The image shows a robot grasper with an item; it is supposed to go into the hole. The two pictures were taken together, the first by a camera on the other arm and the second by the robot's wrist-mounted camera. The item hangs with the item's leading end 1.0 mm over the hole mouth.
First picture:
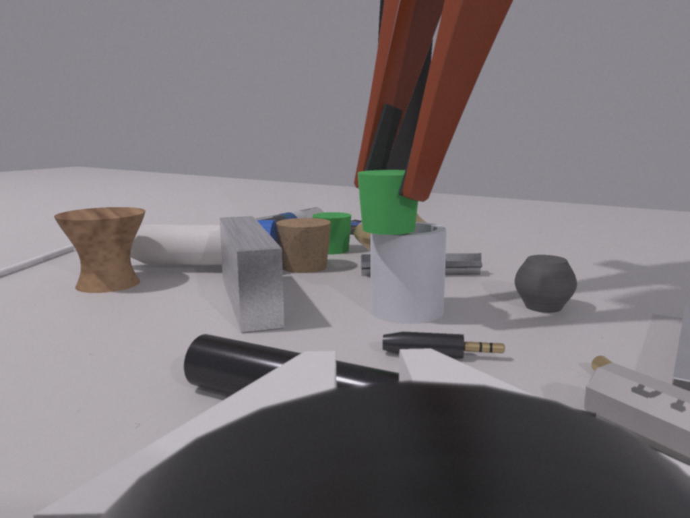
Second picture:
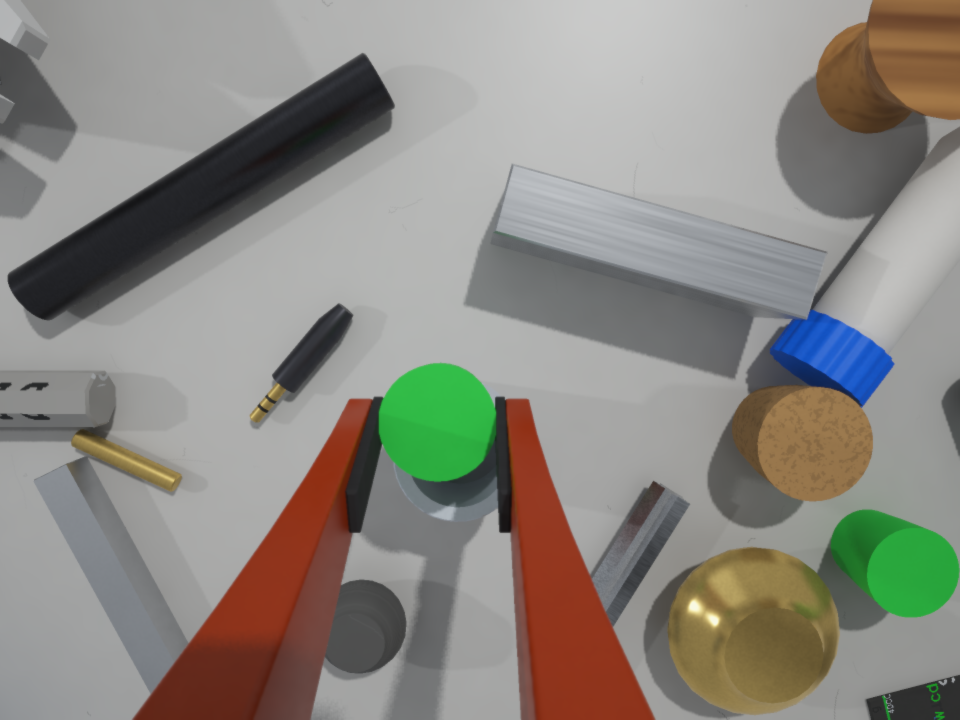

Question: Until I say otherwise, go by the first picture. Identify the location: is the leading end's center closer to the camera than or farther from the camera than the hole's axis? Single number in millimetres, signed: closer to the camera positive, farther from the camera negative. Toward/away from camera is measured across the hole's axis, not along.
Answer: 11

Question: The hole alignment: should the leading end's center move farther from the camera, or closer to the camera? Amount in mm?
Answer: 11 mm farther

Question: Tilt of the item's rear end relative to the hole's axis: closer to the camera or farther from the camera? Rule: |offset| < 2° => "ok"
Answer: ok

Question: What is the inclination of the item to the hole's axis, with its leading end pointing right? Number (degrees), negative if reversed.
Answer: 0

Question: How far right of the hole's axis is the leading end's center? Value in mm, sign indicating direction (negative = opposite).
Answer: -8

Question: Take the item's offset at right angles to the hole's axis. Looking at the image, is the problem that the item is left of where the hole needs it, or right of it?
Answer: It's left of it.

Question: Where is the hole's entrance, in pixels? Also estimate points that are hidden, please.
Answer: (408, 227)

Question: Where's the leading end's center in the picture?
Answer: (388, 229)

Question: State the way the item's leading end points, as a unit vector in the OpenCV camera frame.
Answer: [0.01, 0.97, 0.23]

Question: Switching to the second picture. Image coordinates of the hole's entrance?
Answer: (457, 458)

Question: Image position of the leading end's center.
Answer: (442, 407)

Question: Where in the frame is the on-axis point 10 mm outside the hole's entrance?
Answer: (456, 468)

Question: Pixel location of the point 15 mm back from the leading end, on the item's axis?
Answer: (439, 416)

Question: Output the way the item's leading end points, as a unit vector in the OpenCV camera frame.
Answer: [-0.01, -0.07, 1.00]

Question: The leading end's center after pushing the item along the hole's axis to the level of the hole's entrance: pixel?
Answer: (442, 406)

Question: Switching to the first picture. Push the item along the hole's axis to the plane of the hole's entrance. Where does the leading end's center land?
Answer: (388, 232)
